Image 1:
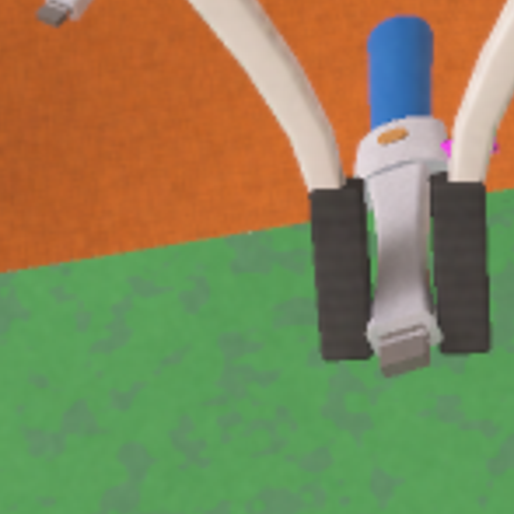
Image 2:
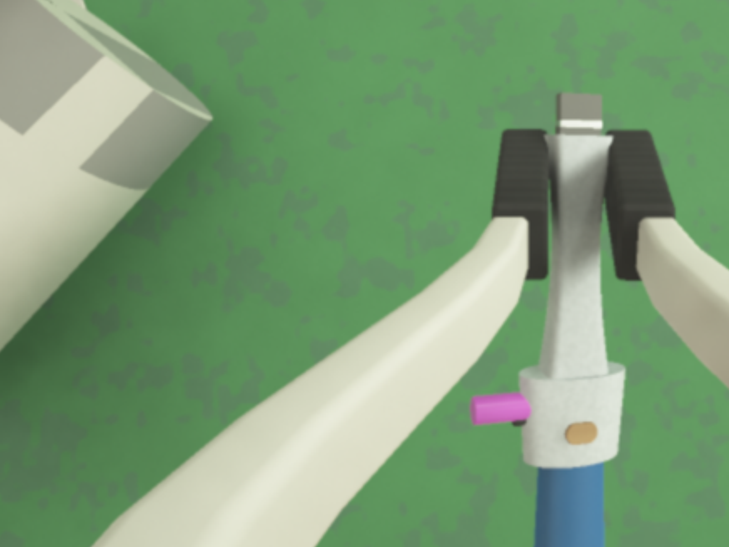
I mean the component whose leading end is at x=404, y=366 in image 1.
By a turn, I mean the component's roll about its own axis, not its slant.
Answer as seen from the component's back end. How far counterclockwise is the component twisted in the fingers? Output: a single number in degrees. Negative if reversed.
-18
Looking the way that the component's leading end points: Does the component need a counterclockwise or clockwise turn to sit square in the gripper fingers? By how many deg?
counterclockwise, 18 degrees
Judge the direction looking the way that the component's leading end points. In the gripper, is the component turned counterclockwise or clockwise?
clockwise
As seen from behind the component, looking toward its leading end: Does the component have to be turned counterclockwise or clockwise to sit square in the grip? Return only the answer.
counterclockwise
